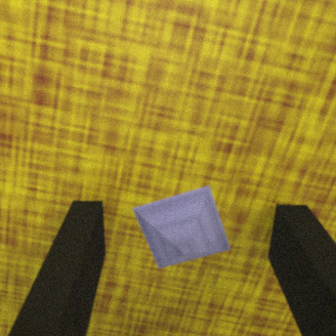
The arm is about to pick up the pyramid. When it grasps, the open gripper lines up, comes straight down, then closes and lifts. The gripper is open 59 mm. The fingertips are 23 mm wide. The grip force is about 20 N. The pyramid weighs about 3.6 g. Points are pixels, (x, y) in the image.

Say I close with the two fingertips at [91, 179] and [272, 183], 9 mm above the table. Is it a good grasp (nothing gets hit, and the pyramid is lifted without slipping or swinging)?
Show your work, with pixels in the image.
Way in: clear.
Between the pads: nothing. They close 5 mm short of it.
Answer: No
